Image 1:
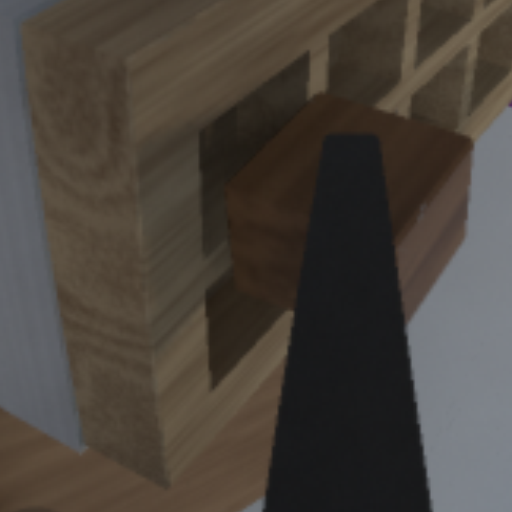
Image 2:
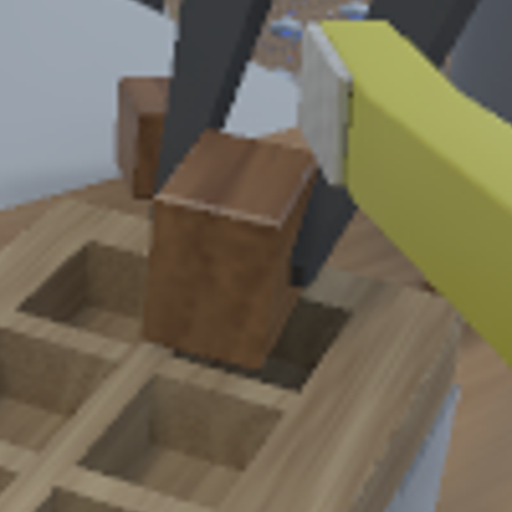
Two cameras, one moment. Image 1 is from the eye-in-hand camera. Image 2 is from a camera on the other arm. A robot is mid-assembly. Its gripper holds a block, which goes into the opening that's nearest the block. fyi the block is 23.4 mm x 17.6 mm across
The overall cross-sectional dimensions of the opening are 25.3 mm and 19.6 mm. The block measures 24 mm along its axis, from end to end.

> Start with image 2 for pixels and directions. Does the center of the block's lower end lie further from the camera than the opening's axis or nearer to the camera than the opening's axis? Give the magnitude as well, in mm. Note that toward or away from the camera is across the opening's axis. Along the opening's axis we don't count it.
0.3 mm further

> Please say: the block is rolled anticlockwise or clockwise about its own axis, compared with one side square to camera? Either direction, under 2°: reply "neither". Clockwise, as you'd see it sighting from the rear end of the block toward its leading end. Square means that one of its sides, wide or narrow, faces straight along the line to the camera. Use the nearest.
clockwise

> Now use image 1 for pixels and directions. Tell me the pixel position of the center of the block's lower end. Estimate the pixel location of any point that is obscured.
(273, 187)

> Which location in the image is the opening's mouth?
(257, 151)

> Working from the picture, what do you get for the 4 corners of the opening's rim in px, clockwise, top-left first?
(198, 131), (310, 48), (305, 167), (203, 261)

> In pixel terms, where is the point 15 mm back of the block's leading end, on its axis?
(373, 221)

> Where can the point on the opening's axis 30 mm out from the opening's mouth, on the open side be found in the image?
(466, 228)

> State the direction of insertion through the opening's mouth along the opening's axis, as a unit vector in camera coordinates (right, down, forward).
[-0.90, -0.33, 0.28]

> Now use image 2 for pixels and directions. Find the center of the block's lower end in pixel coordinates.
(223, 317)

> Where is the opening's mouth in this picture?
(264, 333)

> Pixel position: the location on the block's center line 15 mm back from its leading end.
(235, 227)

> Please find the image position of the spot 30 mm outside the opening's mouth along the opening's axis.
(287, 146)

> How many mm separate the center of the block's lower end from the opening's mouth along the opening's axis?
1.6 mm

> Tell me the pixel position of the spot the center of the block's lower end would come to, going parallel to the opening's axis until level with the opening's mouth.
(222, 327)

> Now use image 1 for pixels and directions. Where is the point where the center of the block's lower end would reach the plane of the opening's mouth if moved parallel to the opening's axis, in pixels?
(263, 183)

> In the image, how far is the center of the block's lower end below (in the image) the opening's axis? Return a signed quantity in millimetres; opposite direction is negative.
3.6
